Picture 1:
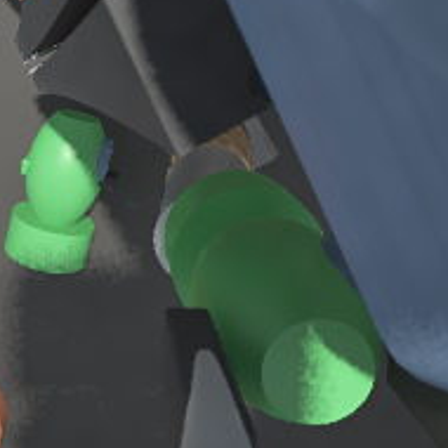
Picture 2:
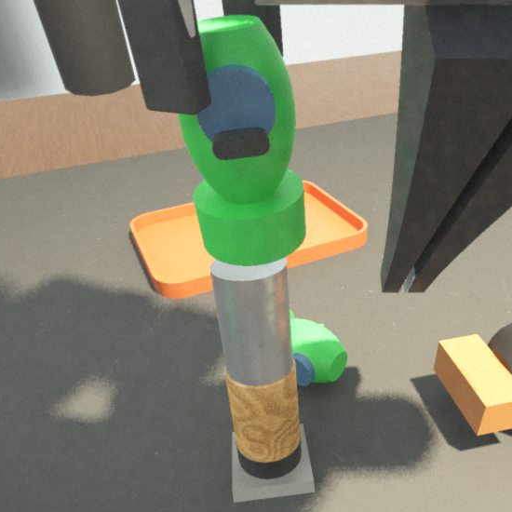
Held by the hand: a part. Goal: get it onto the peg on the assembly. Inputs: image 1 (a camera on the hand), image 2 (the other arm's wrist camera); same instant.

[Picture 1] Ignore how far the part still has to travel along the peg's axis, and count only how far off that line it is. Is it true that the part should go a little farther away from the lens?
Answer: Yes

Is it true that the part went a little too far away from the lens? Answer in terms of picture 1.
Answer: No

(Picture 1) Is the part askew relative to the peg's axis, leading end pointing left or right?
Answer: left

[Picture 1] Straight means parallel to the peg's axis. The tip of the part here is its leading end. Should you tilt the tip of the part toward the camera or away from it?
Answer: toward
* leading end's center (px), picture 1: [233, 237]
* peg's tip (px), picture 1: [205, 242]
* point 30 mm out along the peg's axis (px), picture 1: [201, 307]
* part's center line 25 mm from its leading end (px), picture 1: [263, 285]
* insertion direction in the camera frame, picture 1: [0.19, -0.23, 0.95]
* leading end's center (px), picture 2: [254, 235]
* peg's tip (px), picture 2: [248, 263]
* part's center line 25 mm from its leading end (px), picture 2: [242, 151]
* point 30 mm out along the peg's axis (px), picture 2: [237, 167]
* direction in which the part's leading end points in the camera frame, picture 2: [0.07, 0.72, 0.69]
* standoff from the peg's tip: 12 mm
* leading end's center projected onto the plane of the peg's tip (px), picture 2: [258, 274]
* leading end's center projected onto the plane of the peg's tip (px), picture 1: [232, 215]
